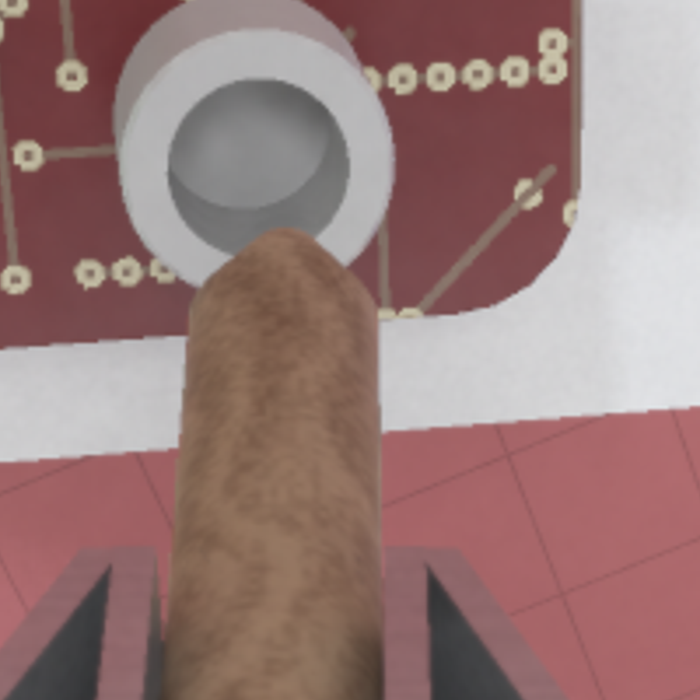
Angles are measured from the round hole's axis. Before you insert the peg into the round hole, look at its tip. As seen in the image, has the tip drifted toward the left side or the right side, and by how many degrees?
The right side, 11 degrees
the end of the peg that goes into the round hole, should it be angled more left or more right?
left
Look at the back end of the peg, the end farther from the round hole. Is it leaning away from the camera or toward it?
Away
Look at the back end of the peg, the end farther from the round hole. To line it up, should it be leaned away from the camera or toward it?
Toward it
